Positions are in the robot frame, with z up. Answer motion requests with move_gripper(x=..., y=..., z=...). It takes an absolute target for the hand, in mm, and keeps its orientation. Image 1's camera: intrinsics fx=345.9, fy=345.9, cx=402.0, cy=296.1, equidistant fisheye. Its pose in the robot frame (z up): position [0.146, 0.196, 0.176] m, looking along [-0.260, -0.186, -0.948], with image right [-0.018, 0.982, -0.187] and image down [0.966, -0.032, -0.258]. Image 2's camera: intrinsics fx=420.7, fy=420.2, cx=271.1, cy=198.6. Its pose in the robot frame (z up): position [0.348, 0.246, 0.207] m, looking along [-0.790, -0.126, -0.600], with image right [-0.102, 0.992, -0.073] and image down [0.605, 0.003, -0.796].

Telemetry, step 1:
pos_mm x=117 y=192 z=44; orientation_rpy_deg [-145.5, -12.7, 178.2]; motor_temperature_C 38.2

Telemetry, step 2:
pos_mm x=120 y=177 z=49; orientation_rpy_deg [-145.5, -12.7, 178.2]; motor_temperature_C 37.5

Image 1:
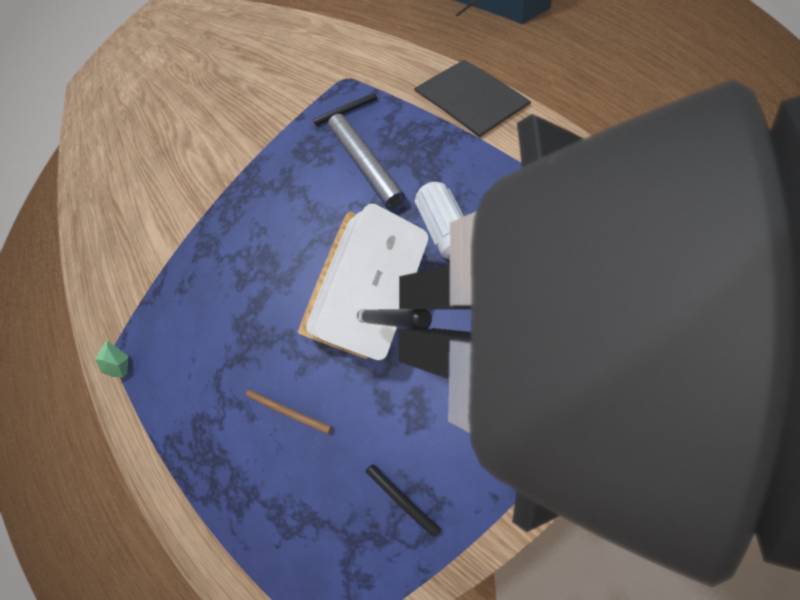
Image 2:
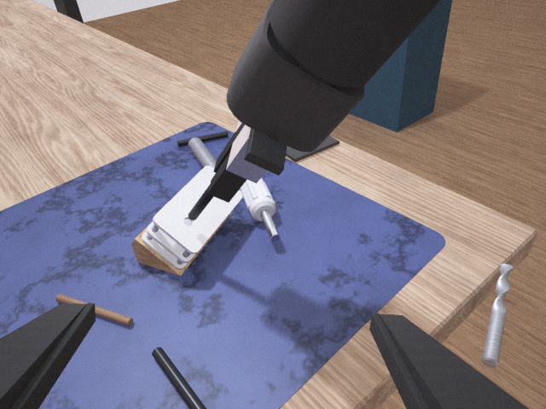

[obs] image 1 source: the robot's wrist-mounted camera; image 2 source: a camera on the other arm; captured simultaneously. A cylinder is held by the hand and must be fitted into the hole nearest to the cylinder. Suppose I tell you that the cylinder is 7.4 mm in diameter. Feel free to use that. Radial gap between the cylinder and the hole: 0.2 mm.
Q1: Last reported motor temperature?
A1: 37.5 C

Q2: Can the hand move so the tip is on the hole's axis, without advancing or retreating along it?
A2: move_gripper(x=120, y=177, z=49)

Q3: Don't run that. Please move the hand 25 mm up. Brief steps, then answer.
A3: Now at x=120 y=177 z=49
Move by x=0 y=0 z=25
x: 120 + 0 = 120
y: 177 + 0 = 177
z: 49 + 25 = 74
Answer: move_gripper(x=120, y=177, z=74)
